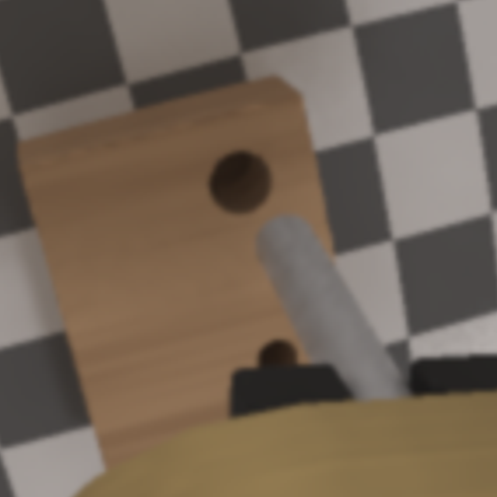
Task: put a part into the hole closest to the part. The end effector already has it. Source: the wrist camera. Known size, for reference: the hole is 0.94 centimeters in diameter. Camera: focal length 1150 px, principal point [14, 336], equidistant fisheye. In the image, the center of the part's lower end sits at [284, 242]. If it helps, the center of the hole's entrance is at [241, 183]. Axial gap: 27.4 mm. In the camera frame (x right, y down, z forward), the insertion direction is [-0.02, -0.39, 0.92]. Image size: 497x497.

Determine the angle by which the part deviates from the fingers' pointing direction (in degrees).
11

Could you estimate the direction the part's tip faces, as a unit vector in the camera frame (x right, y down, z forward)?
[-0.07, -0.54, 0.84]

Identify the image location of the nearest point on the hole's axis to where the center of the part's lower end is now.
[286, 242]

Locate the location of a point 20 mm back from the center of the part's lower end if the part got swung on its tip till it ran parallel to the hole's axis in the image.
[328, 301]

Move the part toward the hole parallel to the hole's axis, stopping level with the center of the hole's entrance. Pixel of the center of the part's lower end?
[239, 182]

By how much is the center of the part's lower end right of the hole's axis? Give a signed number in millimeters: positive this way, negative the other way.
-0.3

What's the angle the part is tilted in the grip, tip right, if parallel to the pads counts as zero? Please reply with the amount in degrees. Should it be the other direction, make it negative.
-2

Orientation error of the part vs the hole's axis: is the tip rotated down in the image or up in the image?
Up

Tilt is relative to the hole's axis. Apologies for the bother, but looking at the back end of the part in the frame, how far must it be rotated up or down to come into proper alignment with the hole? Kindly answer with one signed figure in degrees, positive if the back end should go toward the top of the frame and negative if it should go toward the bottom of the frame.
+10°
